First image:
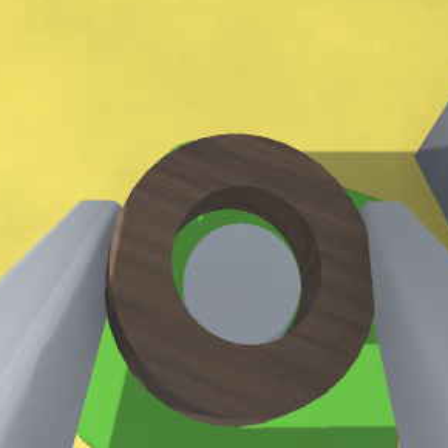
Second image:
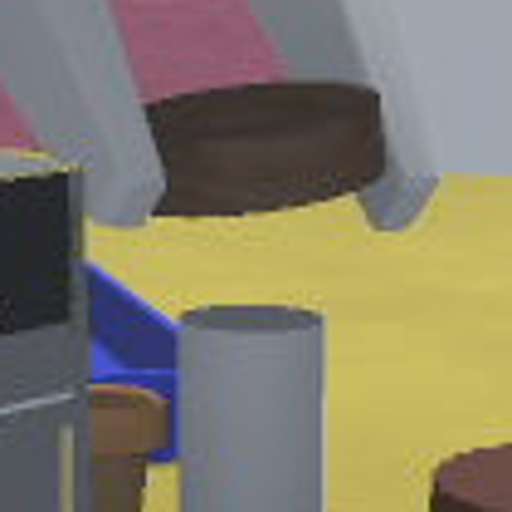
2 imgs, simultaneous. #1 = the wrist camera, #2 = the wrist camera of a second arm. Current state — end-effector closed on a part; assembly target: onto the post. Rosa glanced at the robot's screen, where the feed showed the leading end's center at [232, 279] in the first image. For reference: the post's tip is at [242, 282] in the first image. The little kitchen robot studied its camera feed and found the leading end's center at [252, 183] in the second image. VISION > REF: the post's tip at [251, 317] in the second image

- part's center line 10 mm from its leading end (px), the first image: [247, 261]
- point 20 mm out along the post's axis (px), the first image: [250, 247]
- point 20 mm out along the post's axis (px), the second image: [252, 176]
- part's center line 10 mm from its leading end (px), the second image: [243, 112]
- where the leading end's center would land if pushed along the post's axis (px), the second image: [251, 311]
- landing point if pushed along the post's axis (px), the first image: [226, 308]

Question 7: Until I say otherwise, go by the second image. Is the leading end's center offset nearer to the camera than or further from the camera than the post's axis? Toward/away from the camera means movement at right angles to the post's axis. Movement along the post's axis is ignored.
further

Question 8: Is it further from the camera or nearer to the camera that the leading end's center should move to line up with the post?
nearer

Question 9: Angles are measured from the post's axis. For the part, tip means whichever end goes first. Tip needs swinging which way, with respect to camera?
Toward the camera.

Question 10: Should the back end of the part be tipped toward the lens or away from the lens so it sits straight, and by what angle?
Away from the lens, 5°

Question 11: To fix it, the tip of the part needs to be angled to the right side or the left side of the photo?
It needs to be angled to the left side.

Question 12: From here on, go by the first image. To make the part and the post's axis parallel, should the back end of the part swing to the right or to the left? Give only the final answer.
left

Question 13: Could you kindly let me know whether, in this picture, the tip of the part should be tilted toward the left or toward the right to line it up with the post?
The tip should be tilted toward the right.
